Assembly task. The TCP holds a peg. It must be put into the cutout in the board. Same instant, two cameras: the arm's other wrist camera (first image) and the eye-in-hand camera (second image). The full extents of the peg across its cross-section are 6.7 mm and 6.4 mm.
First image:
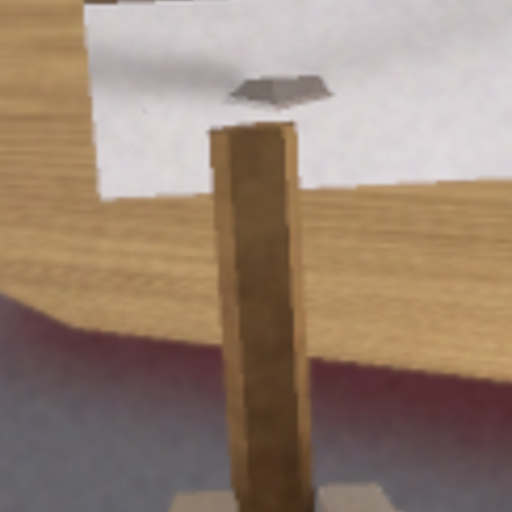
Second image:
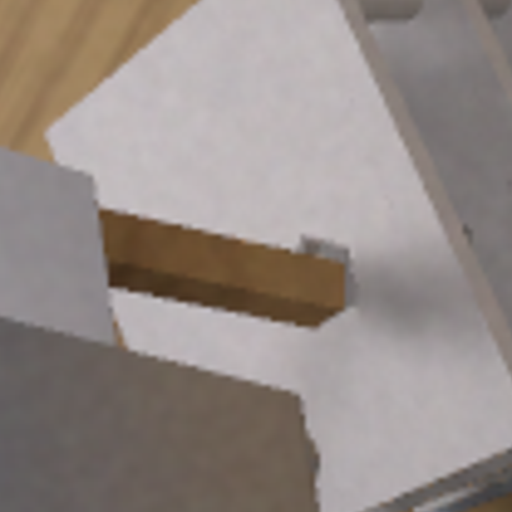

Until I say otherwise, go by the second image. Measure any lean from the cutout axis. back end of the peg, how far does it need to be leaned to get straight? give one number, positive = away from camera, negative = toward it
-8°

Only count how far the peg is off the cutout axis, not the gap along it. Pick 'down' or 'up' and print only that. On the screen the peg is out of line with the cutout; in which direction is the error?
down

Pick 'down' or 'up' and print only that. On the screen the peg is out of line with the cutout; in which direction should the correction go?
up

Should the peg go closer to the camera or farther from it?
Farther

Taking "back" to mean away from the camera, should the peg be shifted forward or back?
back

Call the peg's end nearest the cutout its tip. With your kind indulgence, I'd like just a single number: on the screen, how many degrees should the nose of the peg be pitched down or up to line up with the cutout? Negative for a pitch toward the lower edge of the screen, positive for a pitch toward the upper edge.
+18°

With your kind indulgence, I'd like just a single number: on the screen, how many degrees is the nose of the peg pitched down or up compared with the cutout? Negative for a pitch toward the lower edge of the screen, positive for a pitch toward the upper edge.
-18°
